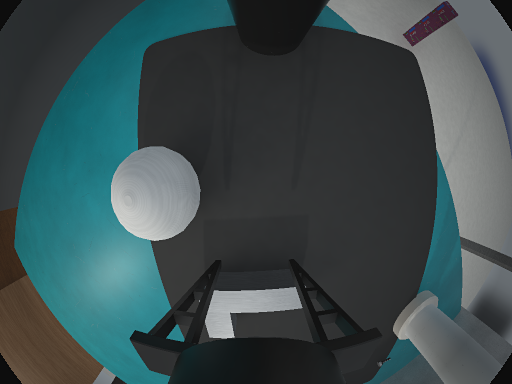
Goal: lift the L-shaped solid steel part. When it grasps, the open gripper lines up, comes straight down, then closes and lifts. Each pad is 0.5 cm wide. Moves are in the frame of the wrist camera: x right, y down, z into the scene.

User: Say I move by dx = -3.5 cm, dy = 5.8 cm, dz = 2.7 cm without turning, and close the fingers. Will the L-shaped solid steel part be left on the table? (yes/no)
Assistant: no
